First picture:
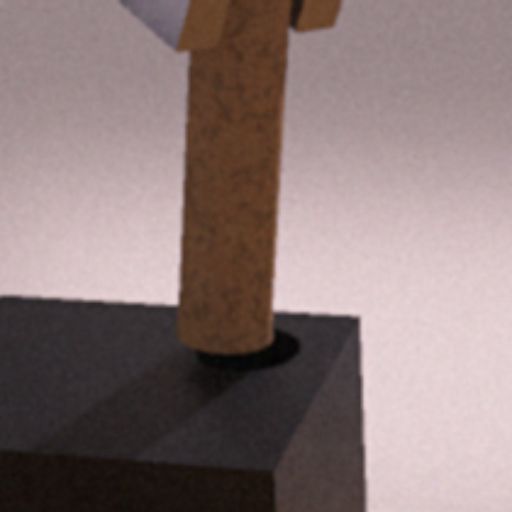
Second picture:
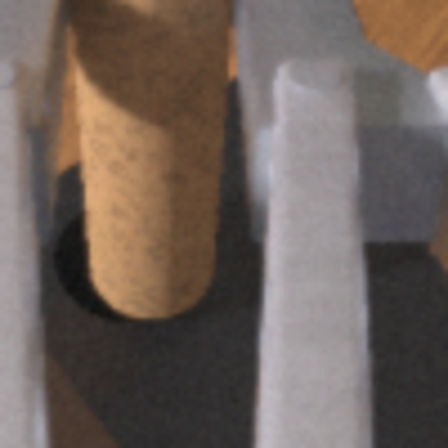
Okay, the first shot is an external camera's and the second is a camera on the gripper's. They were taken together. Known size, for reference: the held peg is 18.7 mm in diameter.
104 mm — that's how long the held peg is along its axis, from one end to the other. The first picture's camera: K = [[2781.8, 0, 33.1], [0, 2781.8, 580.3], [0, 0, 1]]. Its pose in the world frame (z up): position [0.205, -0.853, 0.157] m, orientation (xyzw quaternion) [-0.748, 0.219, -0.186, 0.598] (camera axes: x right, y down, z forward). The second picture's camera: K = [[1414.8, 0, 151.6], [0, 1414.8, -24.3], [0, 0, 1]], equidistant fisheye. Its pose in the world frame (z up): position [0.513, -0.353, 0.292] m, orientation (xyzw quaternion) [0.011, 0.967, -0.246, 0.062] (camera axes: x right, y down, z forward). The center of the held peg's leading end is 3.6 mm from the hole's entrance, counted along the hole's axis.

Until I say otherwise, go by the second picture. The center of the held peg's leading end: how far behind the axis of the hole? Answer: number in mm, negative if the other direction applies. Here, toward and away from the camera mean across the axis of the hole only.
-1.0
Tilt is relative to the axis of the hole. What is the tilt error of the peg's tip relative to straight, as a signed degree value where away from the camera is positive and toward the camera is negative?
+2.0°
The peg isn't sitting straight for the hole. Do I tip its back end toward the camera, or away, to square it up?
Away
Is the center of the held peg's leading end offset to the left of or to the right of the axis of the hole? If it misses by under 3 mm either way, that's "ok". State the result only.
right
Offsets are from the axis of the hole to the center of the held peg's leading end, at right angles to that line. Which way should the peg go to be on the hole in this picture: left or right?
left
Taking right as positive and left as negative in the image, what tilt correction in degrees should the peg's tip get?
-7.5°
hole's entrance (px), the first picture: (248, 349)
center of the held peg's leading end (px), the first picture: (223, 336)
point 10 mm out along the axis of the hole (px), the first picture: (245, 303)
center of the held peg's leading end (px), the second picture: (152, 263)
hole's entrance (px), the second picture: (121, 261)
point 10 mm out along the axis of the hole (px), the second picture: (129, 230)
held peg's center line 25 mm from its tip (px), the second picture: (152, 180)
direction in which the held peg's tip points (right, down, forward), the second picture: [0.00, 0.63, 0.77]
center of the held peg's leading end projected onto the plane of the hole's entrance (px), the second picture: (148, 274)
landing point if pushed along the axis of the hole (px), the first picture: (224, 352)
